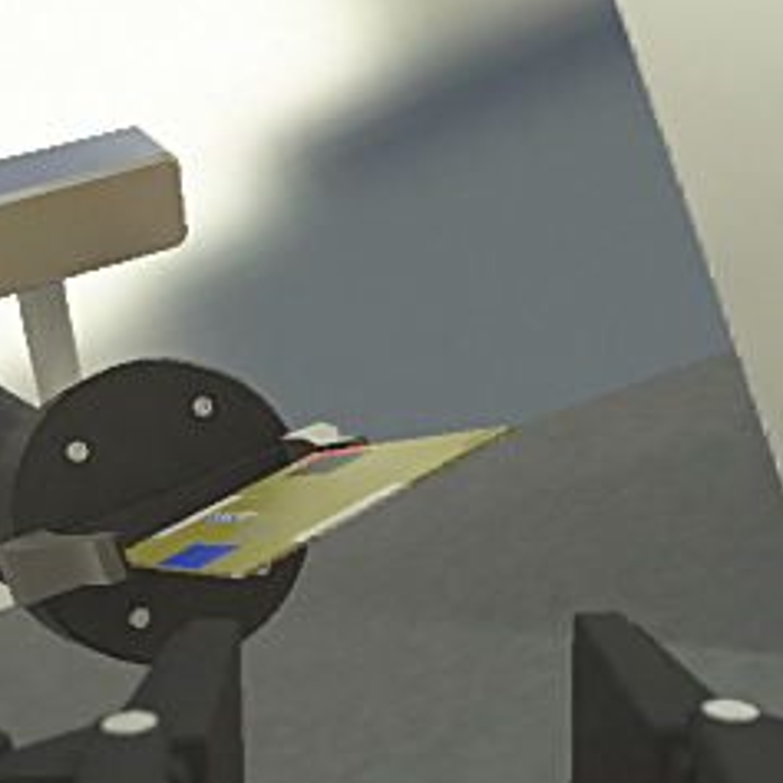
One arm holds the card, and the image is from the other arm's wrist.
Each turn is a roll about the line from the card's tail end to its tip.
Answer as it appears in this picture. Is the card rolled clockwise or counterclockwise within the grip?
Counterclockwise
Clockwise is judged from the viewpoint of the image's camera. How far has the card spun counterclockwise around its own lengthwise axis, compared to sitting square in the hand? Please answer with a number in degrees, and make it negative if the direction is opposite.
+5
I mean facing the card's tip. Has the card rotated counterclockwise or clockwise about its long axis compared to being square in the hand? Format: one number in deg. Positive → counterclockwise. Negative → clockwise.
+5
